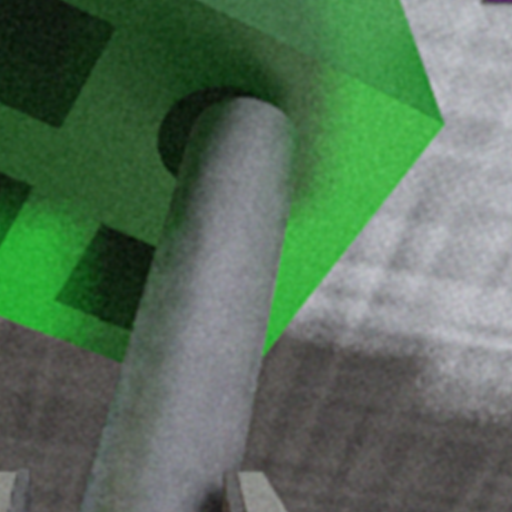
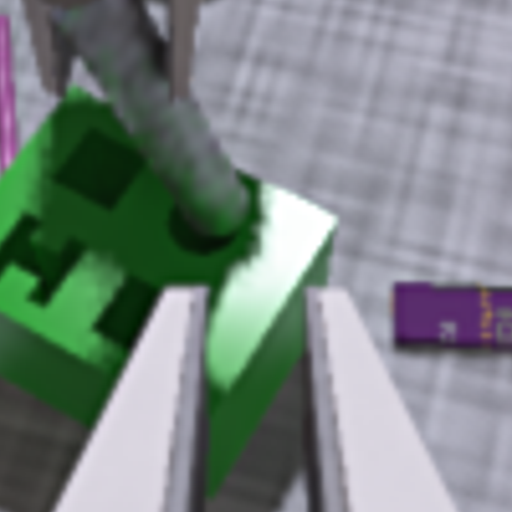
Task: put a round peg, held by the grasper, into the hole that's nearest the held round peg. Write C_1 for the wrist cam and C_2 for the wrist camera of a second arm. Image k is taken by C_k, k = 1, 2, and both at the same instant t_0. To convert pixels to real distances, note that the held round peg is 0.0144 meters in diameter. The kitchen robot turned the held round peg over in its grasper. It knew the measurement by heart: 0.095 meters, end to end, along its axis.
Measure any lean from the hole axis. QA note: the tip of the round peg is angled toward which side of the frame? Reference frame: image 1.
Right
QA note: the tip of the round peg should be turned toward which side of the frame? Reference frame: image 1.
Left
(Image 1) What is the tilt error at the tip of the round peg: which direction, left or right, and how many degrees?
Right, 12°
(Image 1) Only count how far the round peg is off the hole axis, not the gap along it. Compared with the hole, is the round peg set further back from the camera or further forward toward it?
Further forward
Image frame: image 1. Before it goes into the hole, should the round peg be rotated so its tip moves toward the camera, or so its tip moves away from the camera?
It should be rotated so its tip moves away from the camera.
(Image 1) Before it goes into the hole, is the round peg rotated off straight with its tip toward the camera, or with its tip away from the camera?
It's rotated with its tip toward the camera.
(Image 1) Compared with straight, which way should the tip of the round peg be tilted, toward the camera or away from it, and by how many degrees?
Away from the camera, 3°
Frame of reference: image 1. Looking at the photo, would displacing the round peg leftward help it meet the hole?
Yes
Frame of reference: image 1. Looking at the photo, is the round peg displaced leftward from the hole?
No
